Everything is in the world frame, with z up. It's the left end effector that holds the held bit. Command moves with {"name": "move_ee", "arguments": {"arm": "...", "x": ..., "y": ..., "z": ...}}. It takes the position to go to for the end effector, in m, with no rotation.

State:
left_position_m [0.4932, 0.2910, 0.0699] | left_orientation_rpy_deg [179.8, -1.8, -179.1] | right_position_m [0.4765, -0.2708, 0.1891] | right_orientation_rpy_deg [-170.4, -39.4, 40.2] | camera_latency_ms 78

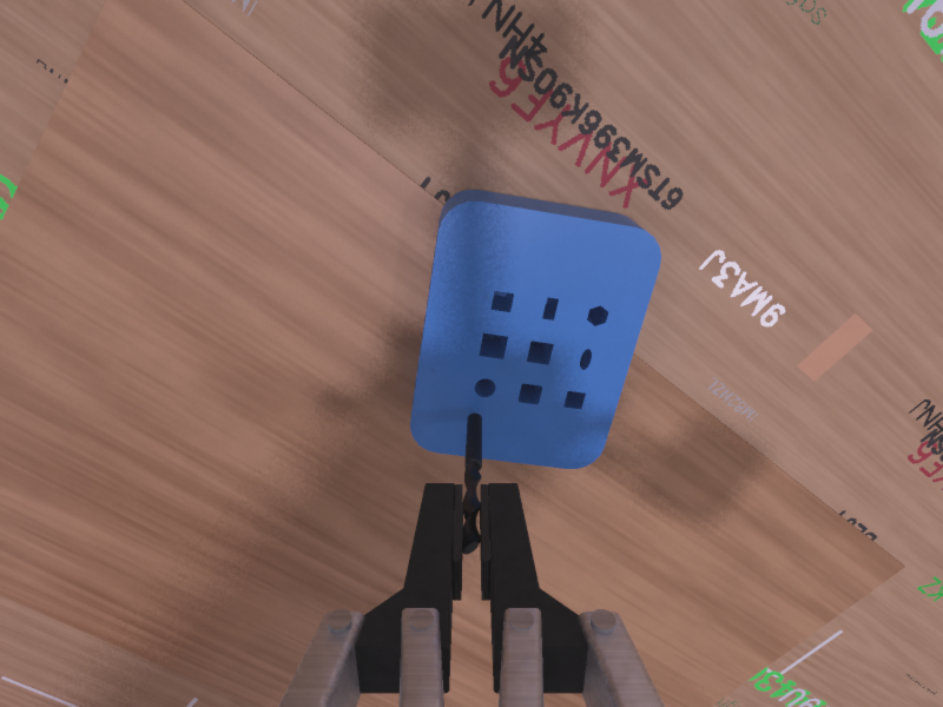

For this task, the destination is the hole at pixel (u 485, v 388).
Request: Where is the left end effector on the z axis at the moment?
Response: 0.0699 m

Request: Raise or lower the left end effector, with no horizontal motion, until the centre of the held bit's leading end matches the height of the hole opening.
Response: {"name": "move_ee", "arguments": {"arm": "left", "x": 0.4932, "y": 0.2910, "z": 0.0664}}
